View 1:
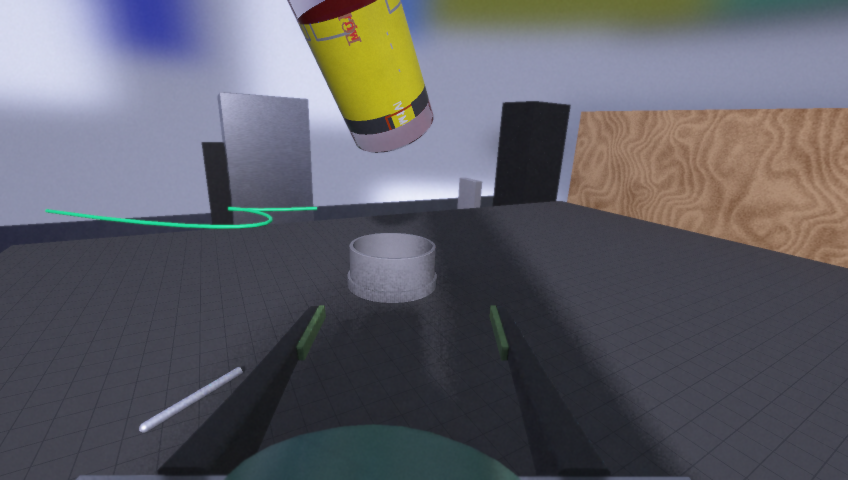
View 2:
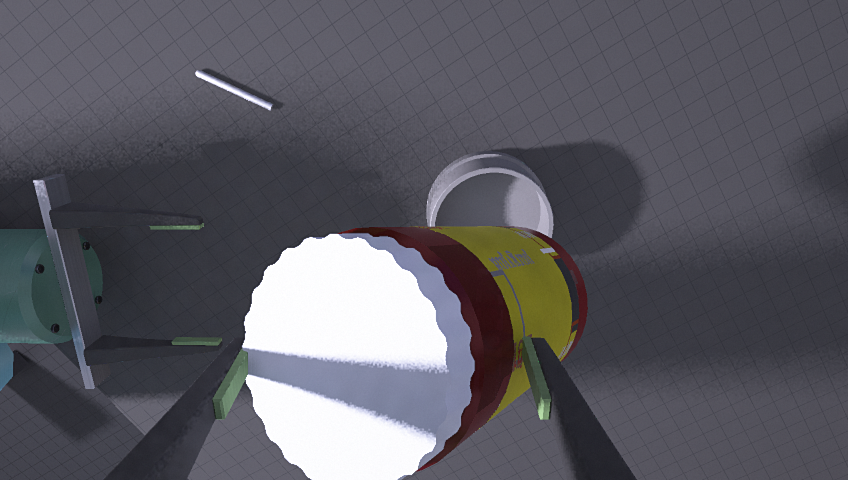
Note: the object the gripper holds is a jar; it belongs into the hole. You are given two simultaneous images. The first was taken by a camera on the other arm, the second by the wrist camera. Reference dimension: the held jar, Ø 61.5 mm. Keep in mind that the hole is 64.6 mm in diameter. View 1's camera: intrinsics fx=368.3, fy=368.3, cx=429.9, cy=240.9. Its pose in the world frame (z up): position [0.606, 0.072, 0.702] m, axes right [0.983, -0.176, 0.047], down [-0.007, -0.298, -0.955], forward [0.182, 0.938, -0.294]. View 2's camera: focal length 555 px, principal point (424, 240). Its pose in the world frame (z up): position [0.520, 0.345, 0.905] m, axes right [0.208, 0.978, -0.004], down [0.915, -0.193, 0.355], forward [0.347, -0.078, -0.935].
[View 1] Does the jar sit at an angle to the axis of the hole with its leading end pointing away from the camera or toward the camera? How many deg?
Away, 28°
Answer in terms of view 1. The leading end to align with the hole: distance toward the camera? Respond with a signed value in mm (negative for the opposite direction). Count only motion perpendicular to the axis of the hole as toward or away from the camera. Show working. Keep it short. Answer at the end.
View 1: leading end at (394, 129), hole at (393, 244)
View 2: leading end at (513, 300), hole at (491, 228)
Let g be the gap along the axis, d the offset away from view 1's camera, and s the offset to the right in view 1
s ≈ -0.5 mm
In view 1 it looks 85.5 mm out along the axis: 0.95 g + 0.31 d = 85.5
In view 2 it looks -0.9 mm across the axis (right is positive): 0.98 d - 0.21 s = -0.9
Solving: g = 90.3 mm, d = -1.0 mm
Answer: -1.0
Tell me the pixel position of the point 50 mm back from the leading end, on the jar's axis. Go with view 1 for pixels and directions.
(368, 62)
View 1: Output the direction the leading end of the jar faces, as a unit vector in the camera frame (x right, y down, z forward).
[0.27, 0.67, 0.70]
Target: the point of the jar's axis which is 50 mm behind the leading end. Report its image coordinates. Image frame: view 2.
(462, 318)
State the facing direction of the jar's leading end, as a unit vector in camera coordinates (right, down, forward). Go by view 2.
[0.48, -0.02, 0.88]
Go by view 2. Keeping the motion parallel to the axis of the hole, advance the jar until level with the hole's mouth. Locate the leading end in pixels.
(489, 227)
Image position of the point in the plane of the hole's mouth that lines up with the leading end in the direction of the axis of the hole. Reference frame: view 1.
(392, 244)
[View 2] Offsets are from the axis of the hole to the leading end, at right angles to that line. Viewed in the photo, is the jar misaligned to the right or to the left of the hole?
Left
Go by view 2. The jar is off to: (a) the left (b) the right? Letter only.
a
